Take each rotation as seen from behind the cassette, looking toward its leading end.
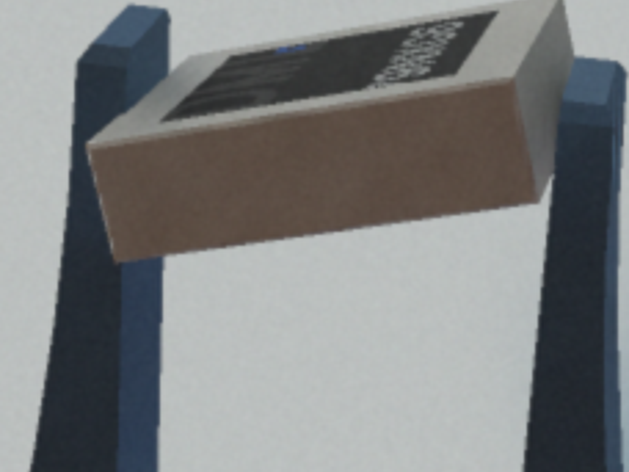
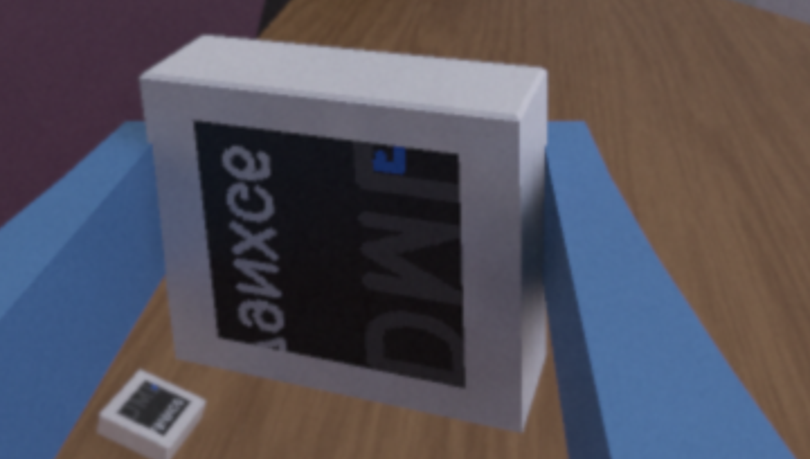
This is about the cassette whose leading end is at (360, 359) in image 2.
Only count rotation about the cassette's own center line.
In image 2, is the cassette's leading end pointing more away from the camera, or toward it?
away

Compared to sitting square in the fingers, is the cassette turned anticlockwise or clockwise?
clockwise
